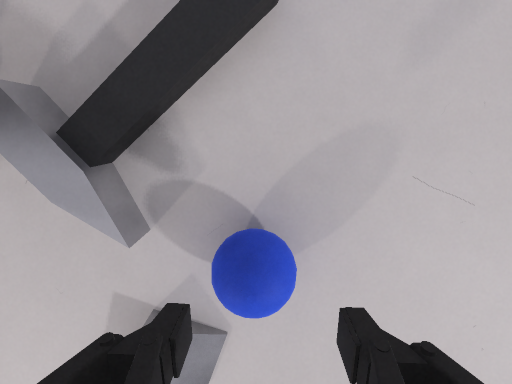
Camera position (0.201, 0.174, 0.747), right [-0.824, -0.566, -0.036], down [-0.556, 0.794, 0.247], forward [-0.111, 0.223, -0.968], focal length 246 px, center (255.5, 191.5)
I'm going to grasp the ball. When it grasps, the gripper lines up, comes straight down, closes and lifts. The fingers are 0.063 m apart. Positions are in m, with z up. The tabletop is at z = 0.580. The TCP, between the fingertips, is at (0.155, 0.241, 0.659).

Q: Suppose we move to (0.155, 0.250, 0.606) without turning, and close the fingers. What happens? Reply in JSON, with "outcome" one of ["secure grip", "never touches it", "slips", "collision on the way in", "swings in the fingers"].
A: {"outcome": "secure grip"}

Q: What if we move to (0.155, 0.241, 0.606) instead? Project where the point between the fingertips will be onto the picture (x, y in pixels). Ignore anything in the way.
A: (264, 259)

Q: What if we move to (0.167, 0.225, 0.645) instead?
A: (262, 263)
